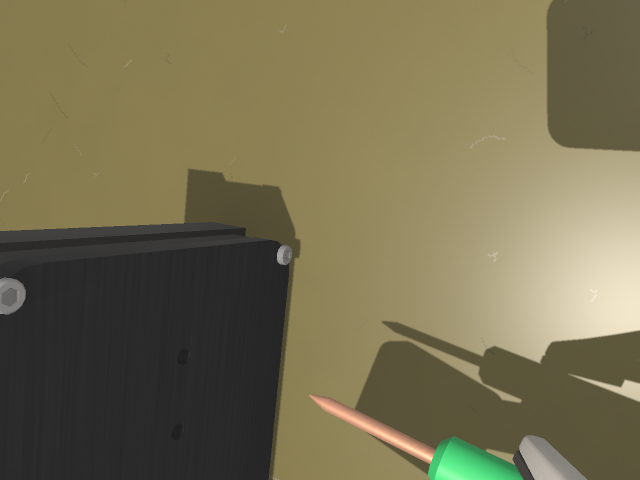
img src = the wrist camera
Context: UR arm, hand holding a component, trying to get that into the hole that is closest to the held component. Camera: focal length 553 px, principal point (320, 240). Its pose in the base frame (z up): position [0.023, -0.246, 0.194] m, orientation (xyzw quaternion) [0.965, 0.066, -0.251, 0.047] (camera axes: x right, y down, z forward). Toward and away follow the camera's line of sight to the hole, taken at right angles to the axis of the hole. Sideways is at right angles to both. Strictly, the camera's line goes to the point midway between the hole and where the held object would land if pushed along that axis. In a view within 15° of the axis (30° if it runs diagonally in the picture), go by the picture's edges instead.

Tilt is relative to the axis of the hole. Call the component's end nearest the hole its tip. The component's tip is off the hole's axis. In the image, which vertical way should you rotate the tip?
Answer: Down

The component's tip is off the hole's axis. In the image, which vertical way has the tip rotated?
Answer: Up

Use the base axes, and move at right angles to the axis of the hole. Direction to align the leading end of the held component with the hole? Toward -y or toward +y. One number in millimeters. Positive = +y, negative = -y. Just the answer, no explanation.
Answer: 0

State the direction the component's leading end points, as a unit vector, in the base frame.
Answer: [-0.99, 0.14, 0.01]

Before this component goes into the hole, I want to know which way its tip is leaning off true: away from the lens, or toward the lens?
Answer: Toward the lens

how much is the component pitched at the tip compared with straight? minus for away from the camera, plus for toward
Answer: +4°

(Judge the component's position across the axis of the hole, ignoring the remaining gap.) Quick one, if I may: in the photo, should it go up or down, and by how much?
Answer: Down, 1 mm

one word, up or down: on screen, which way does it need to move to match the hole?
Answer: down

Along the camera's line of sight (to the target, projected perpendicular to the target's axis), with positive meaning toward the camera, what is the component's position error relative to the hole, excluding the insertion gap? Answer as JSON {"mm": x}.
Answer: {"mm": -2}

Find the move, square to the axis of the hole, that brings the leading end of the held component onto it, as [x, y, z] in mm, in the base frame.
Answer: [0.0, 0.1, 2.2]

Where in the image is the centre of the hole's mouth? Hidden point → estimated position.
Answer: (183, 356)

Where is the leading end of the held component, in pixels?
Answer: (309, 395)

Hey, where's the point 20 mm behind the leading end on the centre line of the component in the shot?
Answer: (383, 431)

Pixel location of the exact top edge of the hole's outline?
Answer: (187, 348)

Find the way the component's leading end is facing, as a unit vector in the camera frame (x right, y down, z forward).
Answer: [-0.84, -0.29, 0.45]

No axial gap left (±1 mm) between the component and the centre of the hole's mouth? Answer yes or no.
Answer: No

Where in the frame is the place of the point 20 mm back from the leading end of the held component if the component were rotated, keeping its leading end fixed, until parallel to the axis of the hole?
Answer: (385, 420)

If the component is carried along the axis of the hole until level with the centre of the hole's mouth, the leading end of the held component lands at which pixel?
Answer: (189, 355)
